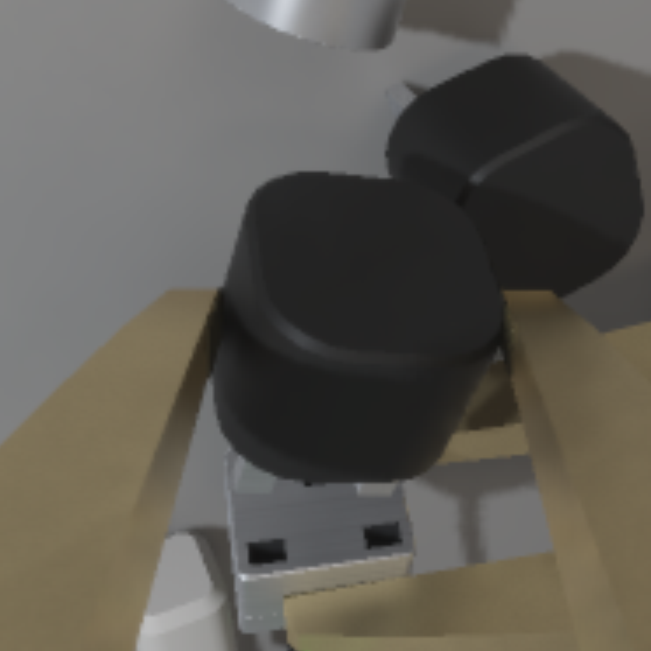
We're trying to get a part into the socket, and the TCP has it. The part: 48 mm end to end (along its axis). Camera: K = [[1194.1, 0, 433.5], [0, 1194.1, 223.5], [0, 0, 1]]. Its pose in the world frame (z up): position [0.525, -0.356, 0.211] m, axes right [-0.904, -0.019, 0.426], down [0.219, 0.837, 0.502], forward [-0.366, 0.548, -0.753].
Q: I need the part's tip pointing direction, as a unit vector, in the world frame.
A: [0.20, 0.95, -0.25]
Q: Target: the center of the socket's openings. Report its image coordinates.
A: [318, 499]
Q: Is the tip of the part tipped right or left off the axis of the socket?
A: left
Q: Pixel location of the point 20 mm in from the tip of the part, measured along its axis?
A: [333, 371]
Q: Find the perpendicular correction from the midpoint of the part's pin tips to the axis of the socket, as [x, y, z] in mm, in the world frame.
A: [-2.8, 0.1, 0.8]
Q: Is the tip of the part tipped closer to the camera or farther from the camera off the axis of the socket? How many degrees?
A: 5 degrees closer
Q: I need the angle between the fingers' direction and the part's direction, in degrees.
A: 66
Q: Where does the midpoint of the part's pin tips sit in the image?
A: [305, 441]
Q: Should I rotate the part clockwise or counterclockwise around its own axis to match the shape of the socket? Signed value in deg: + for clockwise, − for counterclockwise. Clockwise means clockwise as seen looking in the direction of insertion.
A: -1
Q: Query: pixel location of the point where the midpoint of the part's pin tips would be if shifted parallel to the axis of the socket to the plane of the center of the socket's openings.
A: [303, 500]
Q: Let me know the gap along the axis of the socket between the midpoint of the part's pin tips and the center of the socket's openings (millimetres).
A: 21.1
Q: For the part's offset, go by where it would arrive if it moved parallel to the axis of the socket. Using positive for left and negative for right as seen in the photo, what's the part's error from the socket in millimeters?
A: +2.9 mm
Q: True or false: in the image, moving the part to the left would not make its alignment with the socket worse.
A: False
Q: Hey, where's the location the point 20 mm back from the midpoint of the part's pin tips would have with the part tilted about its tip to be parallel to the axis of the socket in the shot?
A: [308, 377]
